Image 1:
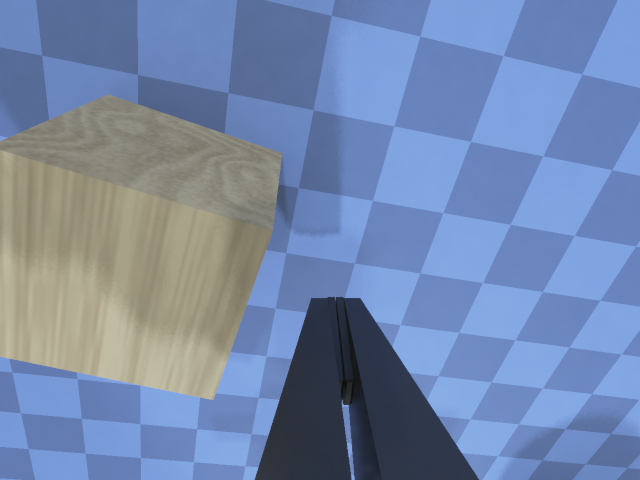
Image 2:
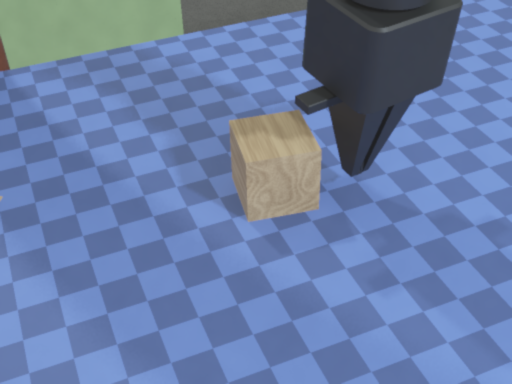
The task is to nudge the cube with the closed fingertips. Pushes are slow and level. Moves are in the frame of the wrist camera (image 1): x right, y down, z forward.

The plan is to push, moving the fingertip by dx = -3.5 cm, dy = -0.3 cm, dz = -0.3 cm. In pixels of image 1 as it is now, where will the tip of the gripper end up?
(207, 299)

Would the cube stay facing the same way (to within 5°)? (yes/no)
no
